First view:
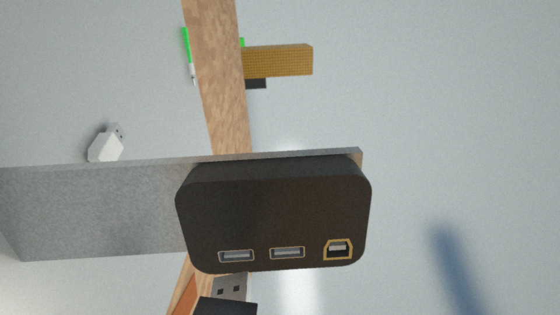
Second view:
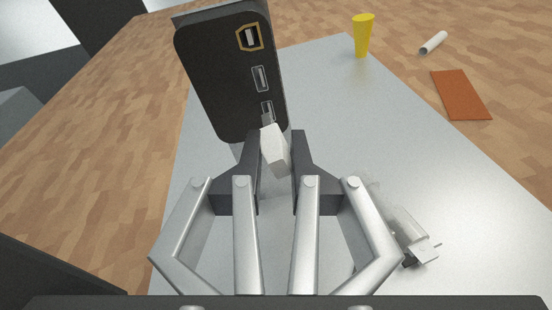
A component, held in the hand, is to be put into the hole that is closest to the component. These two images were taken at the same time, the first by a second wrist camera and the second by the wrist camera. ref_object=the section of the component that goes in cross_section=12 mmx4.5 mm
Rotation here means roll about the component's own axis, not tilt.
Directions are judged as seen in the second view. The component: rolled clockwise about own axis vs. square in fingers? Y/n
no
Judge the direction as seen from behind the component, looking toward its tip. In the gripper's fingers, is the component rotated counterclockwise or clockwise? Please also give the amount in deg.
counterclockwise, 21.8 degrees
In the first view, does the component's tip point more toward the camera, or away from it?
away
